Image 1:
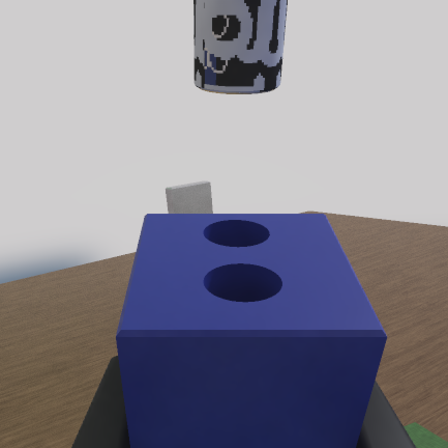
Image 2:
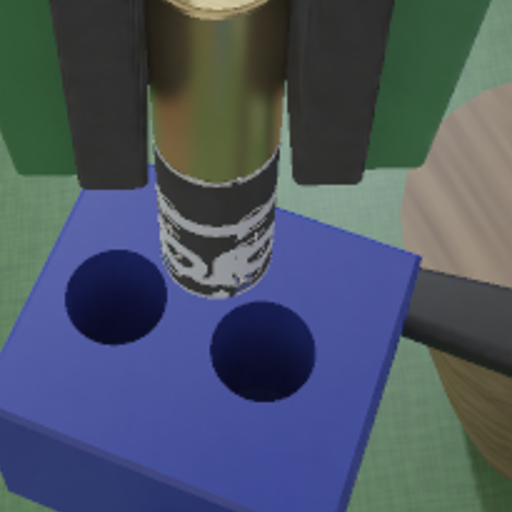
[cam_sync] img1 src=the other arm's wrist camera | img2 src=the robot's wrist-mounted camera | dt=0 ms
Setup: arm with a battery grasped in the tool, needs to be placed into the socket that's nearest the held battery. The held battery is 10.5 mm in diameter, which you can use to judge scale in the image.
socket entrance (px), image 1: [242, 281]
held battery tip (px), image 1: [237, 87]
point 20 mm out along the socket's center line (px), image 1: [251, 132]
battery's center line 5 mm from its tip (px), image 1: [238, 37]
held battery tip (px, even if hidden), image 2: [216, 248]
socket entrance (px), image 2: [262, 350]
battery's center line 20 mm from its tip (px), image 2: [216, 138]
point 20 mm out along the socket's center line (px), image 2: [269, 269]
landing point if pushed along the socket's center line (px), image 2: [216, 348]
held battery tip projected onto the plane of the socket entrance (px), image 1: [230, 266]
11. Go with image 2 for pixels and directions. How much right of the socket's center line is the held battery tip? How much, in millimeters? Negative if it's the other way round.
-5
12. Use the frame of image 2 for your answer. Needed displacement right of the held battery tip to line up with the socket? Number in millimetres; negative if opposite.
5
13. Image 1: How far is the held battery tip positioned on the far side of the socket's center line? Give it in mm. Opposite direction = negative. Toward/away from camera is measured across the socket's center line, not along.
5
